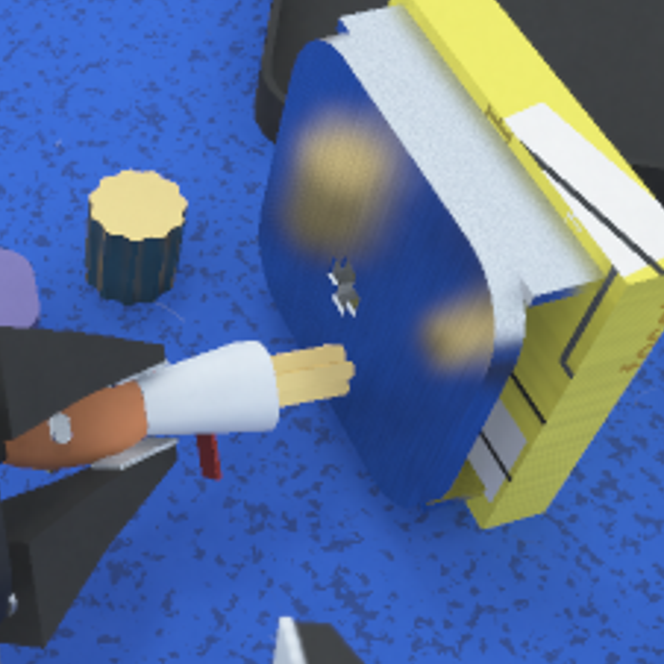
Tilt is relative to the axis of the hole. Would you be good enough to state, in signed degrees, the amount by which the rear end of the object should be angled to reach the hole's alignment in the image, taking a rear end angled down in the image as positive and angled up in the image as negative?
+4°

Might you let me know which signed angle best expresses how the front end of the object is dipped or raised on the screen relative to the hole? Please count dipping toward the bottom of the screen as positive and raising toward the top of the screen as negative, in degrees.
+4°

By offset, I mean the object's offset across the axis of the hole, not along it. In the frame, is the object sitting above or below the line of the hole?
Below

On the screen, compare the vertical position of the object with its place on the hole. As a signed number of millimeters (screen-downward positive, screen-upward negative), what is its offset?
+17.0 mm

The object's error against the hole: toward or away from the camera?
Toward
